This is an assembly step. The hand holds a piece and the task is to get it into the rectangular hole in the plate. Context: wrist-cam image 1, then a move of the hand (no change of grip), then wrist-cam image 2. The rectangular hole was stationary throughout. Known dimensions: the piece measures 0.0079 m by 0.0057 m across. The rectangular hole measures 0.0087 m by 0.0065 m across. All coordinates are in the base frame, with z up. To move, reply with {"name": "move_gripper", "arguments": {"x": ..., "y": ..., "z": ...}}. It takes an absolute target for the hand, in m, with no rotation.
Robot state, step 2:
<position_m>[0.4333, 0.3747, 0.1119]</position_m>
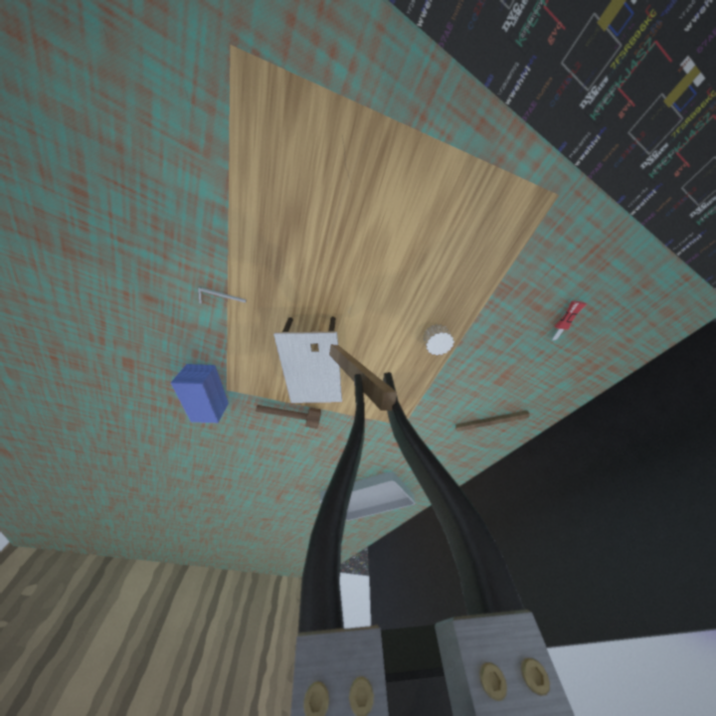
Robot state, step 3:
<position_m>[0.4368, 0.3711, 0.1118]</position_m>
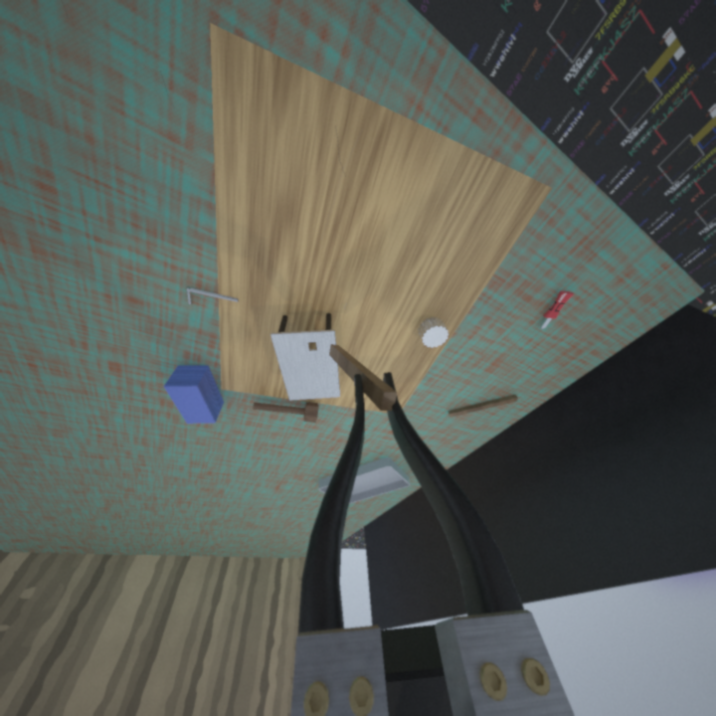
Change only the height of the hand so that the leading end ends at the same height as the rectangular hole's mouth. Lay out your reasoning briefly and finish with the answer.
Now at [0.4368, 0.3711, 0.1118]
Move by [0.0000, 0.0000, -0.0235]
x: 0.4368 + 0.0000 = 0.4368
y: 0.3711 + 0.0000 = 0.3711
z: 0.1118 - 0.0235 = 0.0883
Answer: {"name": "move_gripper", "arguments": {"x": 0.4368, "y": 0.3711, "z": 0.0883}}
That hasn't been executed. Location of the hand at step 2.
[0.4333, 0.3747, 0.1119]
